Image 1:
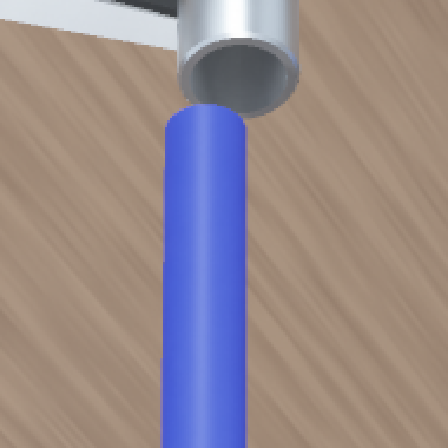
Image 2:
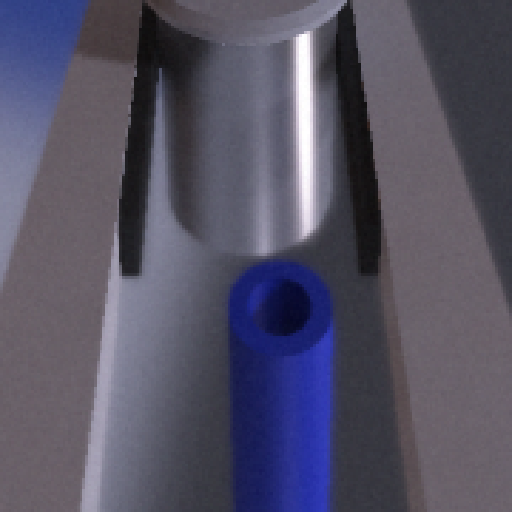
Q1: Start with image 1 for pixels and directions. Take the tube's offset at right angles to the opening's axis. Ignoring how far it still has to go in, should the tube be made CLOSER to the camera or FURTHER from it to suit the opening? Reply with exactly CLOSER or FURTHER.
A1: FURTHER
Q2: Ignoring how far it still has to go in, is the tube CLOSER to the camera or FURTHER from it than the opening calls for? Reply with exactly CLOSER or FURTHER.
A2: CLOSER
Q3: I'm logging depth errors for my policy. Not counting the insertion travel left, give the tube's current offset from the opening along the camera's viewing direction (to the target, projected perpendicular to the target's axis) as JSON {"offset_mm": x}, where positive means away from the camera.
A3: {"offset_mm": -3.7}
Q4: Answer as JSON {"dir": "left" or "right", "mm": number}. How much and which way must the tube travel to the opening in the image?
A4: {"dir": "right", "mm": 3.8}
